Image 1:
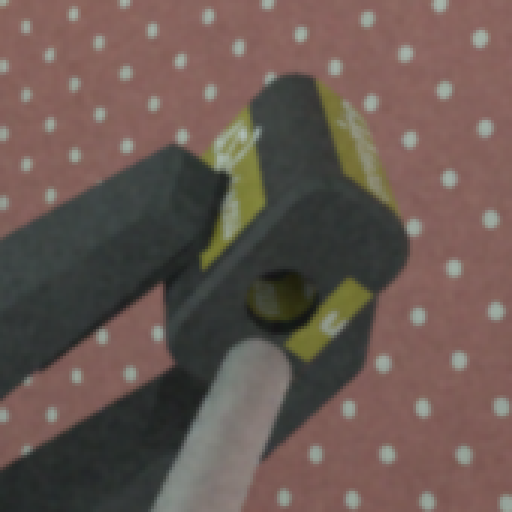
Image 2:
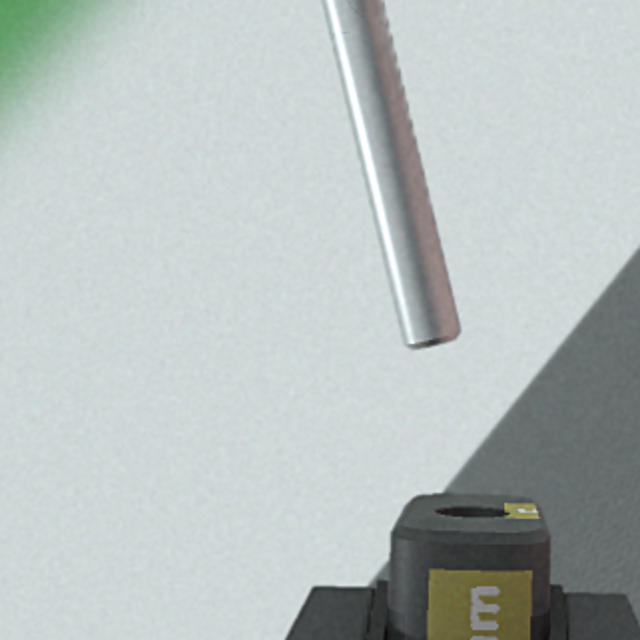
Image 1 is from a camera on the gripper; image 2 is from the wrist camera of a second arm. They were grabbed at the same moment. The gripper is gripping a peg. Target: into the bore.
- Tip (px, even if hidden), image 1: [258, 367]
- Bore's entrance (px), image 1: [282, 303]
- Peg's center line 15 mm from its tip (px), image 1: [231, 430]
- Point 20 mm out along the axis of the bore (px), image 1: [299, 393]
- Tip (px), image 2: [434, 344]
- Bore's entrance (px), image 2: [472, 511]
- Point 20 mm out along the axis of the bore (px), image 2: [478, 340]
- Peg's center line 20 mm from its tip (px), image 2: [395, 178]
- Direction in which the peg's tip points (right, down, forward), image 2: [0.23, 0.97, 0.02]
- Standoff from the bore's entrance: 19.3 mm
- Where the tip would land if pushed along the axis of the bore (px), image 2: [428, 511]
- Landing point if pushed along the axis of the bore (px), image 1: [246, 283]
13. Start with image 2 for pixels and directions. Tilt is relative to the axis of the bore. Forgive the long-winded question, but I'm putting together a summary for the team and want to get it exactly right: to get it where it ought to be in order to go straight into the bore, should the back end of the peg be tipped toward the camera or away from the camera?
Away
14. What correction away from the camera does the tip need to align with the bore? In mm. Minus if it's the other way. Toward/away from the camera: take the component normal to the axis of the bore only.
0.4
